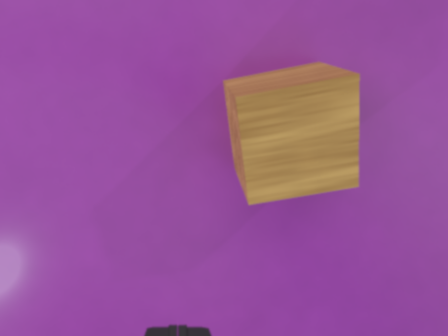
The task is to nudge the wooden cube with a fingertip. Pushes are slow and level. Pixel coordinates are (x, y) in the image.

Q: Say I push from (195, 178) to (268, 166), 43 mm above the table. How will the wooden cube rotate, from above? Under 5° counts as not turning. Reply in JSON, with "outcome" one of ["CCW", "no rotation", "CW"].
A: {"outcome": "CCW"}
